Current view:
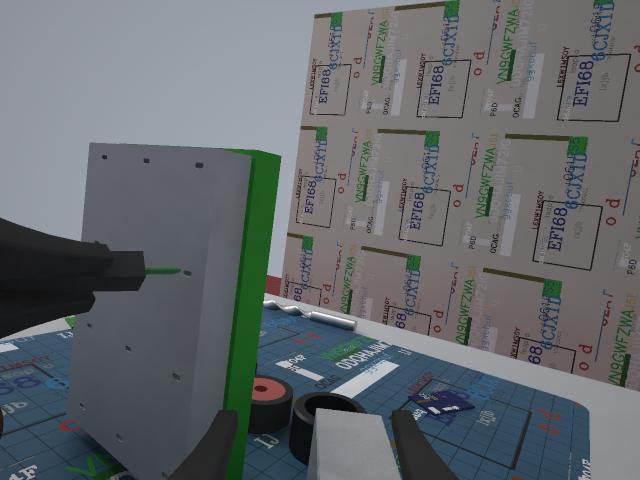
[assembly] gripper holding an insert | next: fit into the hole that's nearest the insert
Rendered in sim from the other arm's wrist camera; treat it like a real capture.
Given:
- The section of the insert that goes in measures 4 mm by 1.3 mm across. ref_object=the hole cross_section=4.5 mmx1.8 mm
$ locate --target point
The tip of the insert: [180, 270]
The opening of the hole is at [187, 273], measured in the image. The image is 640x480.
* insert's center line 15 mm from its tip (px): [135, 271]
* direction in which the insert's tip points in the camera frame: [0.81, 0.04, 0.59]
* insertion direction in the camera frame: [0.60, 0.01, 0.80]
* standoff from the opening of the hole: 3.0 mm
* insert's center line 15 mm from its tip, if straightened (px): [140, 273]
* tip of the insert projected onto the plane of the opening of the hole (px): [187, 270]
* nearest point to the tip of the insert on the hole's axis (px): [180, 274]
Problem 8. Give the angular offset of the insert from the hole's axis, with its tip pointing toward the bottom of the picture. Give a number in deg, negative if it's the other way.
3
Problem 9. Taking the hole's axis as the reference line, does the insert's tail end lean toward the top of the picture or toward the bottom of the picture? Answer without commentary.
up
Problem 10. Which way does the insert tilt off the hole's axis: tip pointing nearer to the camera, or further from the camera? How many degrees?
17° nearer
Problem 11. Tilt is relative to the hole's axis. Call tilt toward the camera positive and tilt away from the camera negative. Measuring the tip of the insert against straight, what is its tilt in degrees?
+17°
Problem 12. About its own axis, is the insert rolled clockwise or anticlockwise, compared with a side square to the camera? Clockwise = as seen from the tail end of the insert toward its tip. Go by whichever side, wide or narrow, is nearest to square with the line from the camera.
anticlockwise
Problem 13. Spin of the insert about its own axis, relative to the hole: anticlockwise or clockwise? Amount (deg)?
Unclear from this view: somewhere between 22° anticlockwise and 57° anticlockwise. I'd look again from closer, or from another side.
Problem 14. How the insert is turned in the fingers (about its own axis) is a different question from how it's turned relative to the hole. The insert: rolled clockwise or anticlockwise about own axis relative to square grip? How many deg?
Can't tell exactly from this view: probably between 43° clockwise and 8° clockwise. A closer look or another angle would help.
